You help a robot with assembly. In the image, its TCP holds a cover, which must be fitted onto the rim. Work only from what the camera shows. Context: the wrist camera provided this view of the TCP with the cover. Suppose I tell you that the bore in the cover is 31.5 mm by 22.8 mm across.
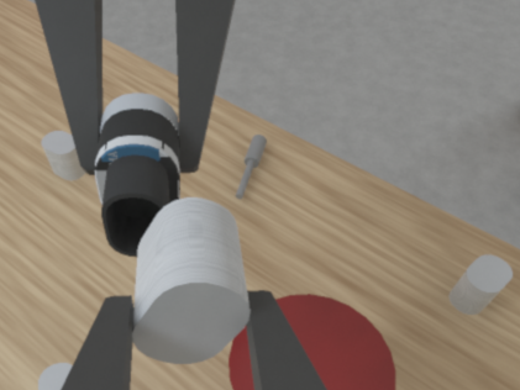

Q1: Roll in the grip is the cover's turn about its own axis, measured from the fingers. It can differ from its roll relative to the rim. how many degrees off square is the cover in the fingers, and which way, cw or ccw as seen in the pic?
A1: 30° cw

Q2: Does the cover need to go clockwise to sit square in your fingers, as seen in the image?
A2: No

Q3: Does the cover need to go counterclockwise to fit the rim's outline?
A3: Yes

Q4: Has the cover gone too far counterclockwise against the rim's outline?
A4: No

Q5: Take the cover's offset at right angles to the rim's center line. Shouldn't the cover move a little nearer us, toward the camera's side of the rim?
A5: No

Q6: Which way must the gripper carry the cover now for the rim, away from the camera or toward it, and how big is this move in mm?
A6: Away from the camera, 4.8 mm.

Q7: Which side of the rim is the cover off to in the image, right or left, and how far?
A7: Right, 16.3 mm

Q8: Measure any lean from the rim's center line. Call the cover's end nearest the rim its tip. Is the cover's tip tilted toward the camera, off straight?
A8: No.

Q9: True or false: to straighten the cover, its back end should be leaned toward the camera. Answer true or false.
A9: false

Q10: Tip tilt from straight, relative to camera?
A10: 6° away from the camera.
